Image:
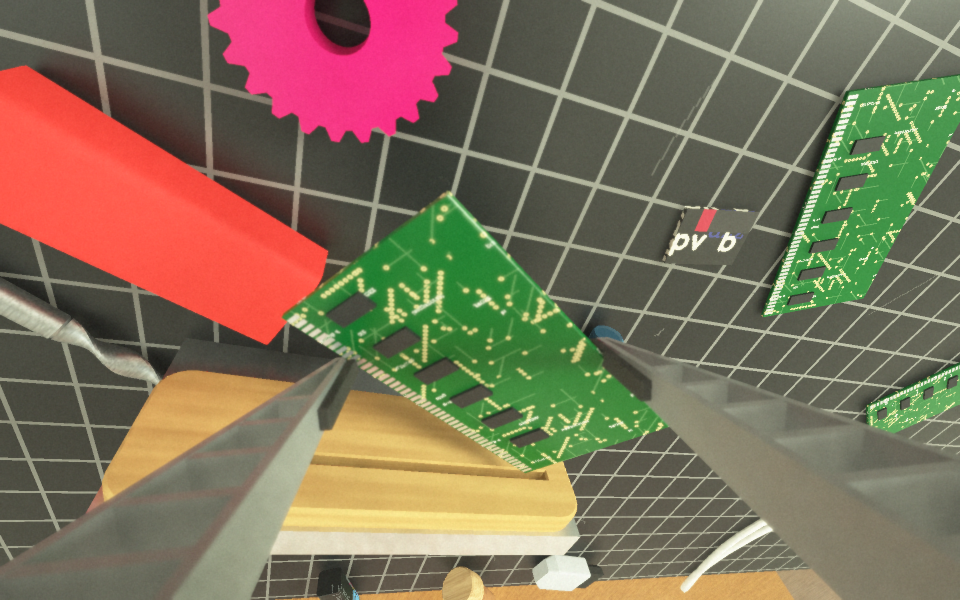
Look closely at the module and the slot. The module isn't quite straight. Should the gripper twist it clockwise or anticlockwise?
anticlockwise

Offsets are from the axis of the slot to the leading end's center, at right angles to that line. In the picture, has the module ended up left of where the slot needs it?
Yes

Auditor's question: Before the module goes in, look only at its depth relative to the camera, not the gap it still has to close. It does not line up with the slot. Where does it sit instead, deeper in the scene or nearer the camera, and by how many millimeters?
Nearer the camera, 3.5 mm

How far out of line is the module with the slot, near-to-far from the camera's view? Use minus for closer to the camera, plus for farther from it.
-3.5 mm

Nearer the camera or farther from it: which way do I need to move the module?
Farther from it.

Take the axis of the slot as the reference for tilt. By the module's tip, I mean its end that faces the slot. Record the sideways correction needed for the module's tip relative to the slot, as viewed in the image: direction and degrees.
Right, 32°
